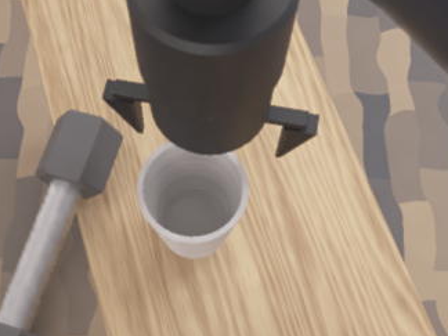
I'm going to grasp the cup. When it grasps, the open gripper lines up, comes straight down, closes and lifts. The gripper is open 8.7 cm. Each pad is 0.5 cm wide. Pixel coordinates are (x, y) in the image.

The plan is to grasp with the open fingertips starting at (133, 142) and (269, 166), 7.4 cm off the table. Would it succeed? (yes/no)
no
